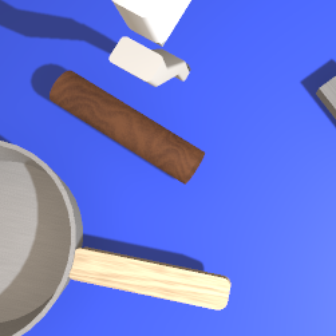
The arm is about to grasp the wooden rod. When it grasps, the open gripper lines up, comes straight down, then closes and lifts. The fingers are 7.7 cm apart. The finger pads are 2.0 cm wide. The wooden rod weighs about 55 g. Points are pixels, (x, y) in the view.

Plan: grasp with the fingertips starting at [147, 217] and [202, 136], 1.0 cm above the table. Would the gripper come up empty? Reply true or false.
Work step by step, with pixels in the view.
Way in: clear.
The fingers overlap it by 2.0 cm from their tips.
Width at the pads: 3.0 cm
Once gripped, the pads press on it head-on.
Weight: about 55 g
Center of mass: [127, 126], 5.5 cm horizontally from the middle of where it's gripped
The pads can hold that.
Answer: false
